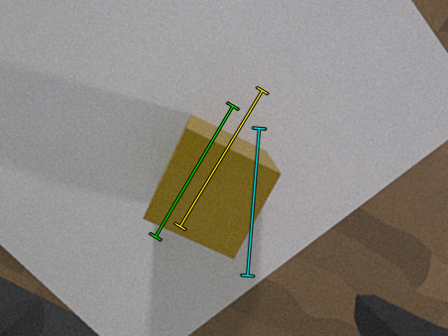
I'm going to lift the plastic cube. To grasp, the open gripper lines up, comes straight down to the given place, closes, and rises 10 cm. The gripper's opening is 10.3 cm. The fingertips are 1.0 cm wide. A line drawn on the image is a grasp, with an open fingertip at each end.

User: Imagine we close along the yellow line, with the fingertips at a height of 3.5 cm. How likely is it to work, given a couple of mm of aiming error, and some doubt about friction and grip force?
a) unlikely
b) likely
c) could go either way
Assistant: b
